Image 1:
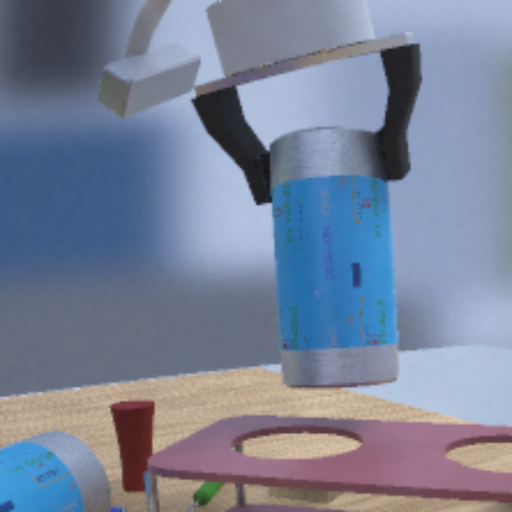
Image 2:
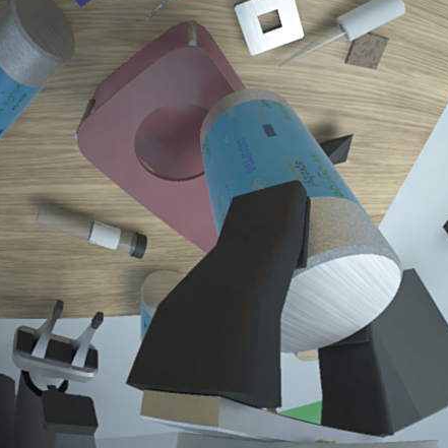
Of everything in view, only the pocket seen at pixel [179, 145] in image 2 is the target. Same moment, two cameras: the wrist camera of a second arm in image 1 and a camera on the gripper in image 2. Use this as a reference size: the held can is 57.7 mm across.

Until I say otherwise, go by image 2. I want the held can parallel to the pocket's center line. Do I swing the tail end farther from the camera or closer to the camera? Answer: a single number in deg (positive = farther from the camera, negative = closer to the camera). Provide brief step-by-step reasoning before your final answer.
Leading end at (249, 133)
50 mm back along its center line: (270, 184)
If it were straight, that would be at (267, 192)
The difference has a component of 6.9 px closer to the camera
At about 1.56 px/mm, that's 6.9 / 1.56 = 4.4 mm
Its tail end leans asin(4.4 / 50) = 5° that way, so its leading end points farther from the camera
Answer: 5
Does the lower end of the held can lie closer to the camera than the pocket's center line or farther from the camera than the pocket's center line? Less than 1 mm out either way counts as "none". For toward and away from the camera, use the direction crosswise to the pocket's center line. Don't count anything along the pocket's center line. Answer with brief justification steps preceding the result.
Image 2: leading end at (249, 133), pocket at (179, 145)
Image 1: leading end at (341, 383), pocket at (296, 441)
Let g be the gap along the axis, d the offset away from image 2's camera, and s the offset to the right in image 2
s ≈ 43.0 mm
In image 2 it looks -5.1 mm out along the axis: 0.57 g + 0.81 d - 0.14 s = -5.1
In image 1 it looks 27.9 mm out along the axis: 0.97 g - 0.18 d + 0.17 s = 27.9
Solving: g = 19.0 mm, d = -12.2 mm
Answer: closer
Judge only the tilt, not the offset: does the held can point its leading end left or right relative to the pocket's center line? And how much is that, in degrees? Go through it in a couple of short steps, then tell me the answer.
Leading end at (249, 133)
50 mm back along its center line: (270, 184)
If it were straight, that would be at (267, 192)
The difference has a component of 3.6 px right
At about 2.1 px/mm, that's 3.6 / 2.1 = 1.7 mm
Its tail end leans asin(1.7 / 50) = 2° that way, so its leading end points left
Answer: left, 2°
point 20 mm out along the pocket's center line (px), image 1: (295, 396)
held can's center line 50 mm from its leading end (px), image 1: (335, 281)
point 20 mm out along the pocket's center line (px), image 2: (180, 164)
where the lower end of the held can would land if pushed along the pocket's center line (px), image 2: (244, 117)
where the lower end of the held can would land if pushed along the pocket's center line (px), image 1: (341, 420)
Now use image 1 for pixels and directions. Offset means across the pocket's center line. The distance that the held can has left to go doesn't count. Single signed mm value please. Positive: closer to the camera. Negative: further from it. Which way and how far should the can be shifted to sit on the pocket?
39.2
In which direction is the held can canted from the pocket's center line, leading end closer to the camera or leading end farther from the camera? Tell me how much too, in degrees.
closer, 5°
